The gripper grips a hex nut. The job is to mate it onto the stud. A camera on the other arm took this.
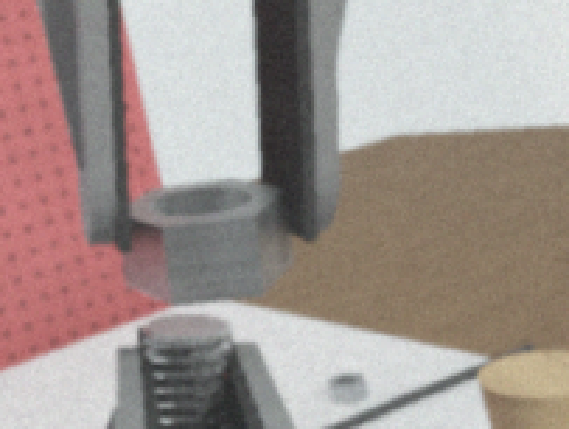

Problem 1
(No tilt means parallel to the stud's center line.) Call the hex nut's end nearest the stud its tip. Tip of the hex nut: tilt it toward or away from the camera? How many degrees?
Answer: Toward, 7°
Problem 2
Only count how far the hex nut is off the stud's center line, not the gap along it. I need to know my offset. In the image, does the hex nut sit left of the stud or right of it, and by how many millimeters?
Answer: Right of it, 2.7 mm
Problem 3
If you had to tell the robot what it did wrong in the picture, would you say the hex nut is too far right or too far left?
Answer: I'd say it's too far right.
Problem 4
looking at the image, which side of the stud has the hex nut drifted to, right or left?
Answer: right
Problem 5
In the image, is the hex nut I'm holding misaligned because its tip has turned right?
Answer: Yes
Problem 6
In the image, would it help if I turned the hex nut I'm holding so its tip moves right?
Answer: No
